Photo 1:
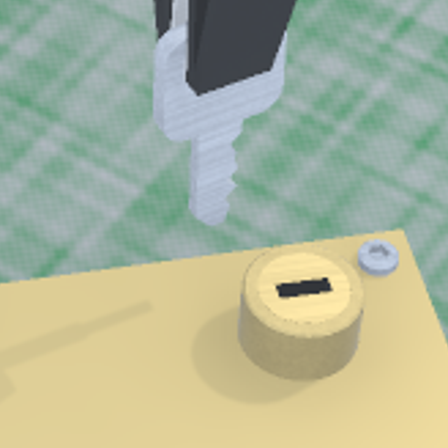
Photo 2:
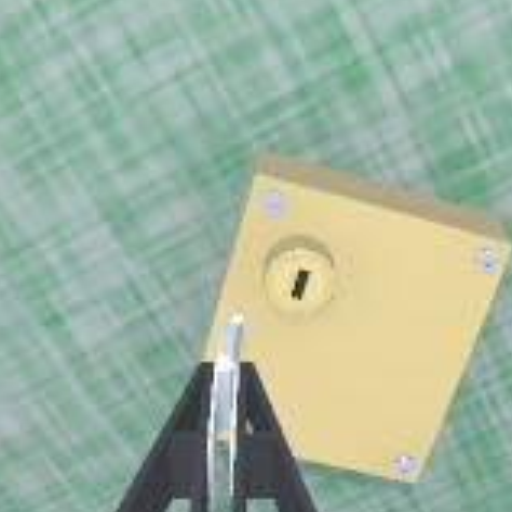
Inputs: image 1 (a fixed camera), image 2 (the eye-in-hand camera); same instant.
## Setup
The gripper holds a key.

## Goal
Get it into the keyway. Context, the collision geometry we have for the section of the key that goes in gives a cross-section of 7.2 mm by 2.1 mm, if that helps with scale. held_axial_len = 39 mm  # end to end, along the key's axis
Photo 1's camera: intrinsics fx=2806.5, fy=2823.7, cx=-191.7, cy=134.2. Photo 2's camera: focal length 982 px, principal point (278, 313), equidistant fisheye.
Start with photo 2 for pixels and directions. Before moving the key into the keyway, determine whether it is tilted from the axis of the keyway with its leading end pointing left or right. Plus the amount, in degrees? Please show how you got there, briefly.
Leading end at (239, 314)
30 mm back along its center line: (228, 377)
If it were straight, that would be at (236, 376)
The difference has a component of 8.1 px left
At about 4.66 px/mm, that's 8.1 / 4.66 = 1.7 mm
Its tail end leans asin(1.7 / 30) = 3° that way, so its leading end points right
=> Right, 3°

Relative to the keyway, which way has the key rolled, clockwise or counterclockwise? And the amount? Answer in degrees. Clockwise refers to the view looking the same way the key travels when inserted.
Counterclockwise, 15°

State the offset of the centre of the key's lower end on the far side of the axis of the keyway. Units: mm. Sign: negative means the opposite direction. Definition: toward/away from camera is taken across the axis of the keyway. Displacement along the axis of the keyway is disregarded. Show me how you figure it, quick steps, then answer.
Photo 2: leading end at (239, 314), keyway at (300, 284)
Photo 1: leading end at (213, 219), keyway at (303, 288)
Let g be the gap along the axis, d the offset away from photo 2's camera, and s the offset to the right in photo 2
s ≈ -14.8 mm
In photo 2 it looks 6.1 mm out along the axis: 0.41 g + 0.91 d + 0.07 s = 6.1
In photo 1 it looks 8.0 mm out along the axis: 0.66 g - 0.46 d - 0.6 s = 8.0
Solving: g = 3.1 mm, d = 6.4 mm
=> 6.4

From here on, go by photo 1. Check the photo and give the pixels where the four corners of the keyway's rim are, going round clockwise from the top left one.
(274, 284), (327, 277), (333, 291), (279, 299)

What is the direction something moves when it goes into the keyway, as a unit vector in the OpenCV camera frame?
[0.04, 0.69, 0.72]

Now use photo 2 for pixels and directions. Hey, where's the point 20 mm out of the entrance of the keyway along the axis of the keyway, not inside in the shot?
(303, 320)

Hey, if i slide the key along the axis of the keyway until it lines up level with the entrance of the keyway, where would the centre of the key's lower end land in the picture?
(239, 309)

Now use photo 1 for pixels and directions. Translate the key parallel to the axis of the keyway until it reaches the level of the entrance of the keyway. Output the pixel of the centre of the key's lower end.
(212, 233)
